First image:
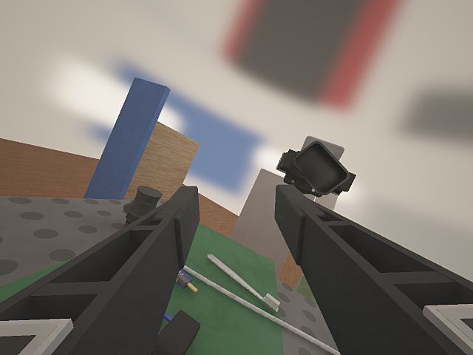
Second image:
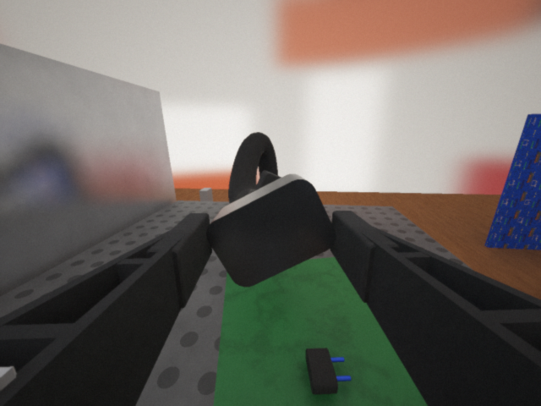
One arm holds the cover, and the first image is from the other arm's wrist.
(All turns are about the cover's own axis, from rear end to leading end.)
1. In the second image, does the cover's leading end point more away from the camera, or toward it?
Away
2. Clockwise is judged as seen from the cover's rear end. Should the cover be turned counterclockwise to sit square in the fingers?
No
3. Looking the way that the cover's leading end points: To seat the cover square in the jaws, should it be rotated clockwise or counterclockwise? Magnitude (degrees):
27° clockwise
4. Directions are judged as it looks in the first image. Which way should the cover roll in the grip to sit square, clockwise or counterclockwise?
Counterclockwise
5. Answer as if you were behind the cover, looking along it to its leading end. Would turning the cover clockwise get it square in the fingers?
Yes
